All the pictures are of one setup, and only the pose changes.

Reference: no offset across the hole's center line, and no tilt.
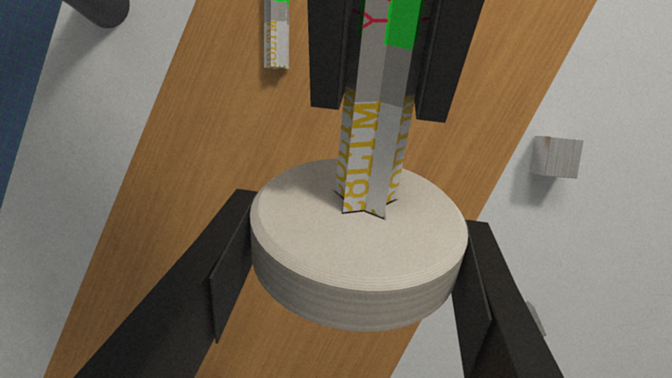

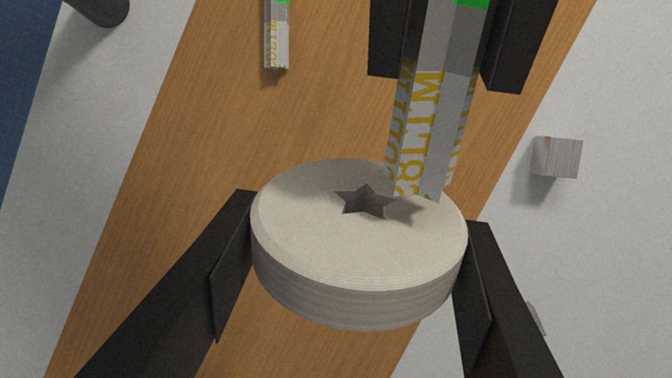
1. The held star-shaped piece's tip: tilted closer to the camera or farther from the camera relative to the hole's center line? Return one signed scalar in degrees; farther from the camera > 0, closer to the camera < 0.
0.0

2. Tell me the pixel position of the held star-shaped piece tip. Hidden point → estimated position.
(416, 184)

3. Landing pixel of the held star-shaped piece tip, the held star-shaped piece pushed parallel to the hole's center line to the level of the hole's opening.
(409, 216)

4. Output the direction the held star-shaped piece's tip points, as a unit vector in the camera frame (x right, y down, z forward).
[-0.08, 0.84, 0.53]

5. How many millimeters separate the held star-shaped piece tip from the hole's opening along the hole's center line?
10.6 mm

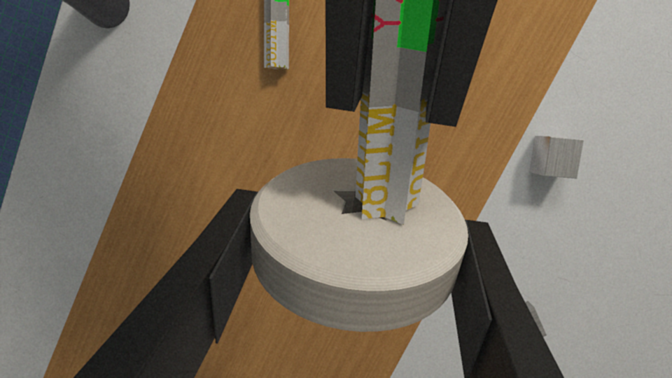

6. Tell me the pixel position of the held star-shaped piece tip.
(385, 206)

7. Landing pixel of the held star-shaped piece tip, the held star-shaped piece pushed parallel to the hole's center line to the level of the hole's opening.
(385, 208)

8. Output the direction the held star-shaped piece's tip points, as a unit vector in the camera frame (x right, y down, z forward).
[-0.02, 0.85, 0.53]

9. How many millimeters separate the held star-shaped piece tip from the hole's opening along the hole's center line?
0.7 mm
